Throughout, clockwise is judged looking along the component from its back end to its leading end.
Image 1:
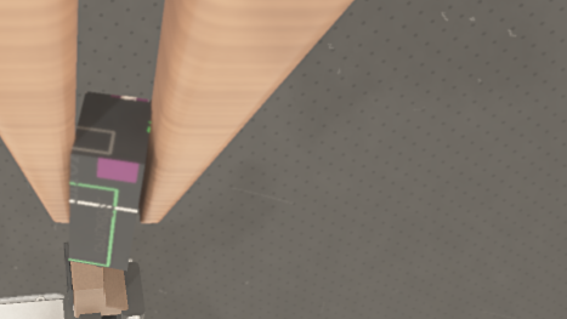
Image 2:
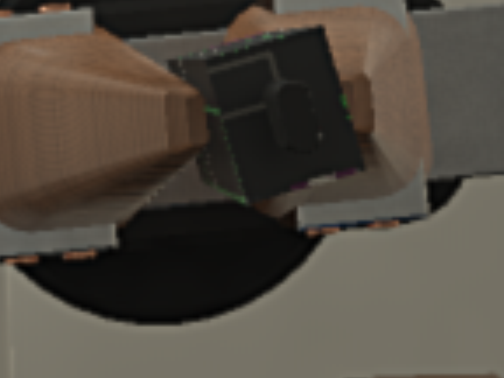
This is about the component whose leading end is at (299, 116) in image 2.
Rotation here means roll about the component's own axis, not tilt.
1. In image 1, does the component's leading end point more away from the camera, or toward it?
away
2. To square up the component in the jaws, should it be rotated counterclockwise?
yes
